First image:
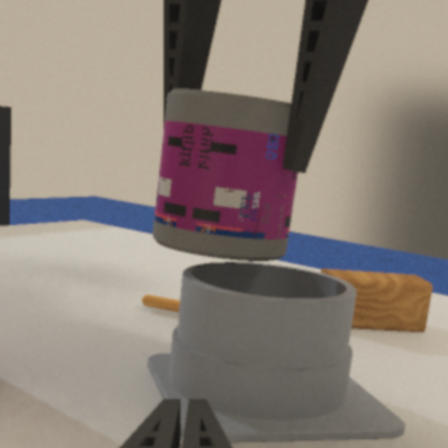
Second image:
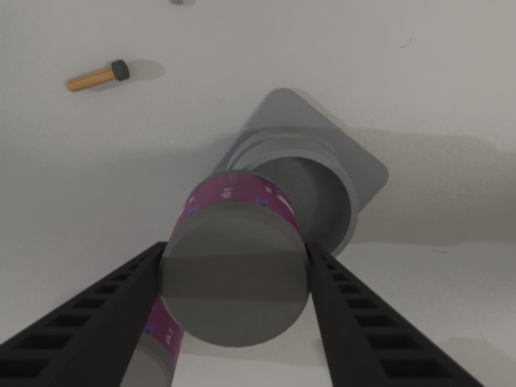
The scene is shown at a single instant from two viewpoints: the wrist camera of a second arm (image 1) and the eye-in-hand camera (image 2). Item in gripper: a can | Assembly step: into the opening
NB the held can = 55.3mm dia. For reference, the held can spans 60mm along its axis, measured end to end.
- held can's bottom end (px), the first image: (218, 248)
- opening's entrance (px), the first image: (269, 279)
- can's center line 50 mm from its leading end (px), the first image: (234, 124)
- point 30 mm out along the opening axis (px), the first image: (277, 203)
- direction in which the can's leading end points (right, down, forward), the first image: [-0.13, 0.96, 0.23]
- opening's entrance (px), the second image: (290, 215)
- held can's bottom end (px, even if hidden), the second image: (238, 223)
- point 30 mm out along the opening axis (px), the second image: (295, 242)
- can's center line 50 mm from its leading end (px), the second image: (235, 272)
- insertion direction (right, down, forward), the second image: [0.00, -0.34, 0.94]
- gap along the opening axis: 8 mm
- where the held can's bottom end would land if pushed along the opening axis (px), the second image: (239, 216)
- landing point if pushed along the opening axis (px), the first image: (216, 267)

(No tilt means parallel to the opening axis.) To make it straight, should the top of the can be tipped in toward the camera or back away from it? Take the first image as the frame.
It should be tipped 2 degrees in toward the camera.

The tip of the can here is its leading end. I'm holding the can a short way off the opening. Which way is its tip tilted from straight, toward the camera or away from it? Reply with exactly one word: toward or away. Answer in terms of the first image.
toward

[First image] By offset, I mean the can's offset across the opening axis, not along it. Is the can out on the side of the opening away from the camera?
Yes

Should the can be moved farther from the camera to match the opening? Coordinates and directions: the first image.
No

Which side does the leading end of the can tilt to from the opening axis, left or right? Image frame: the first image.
left

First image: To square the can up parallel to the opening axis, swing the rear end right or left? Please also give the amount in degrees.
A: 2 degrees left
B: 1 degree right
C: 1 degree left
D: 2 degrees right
A
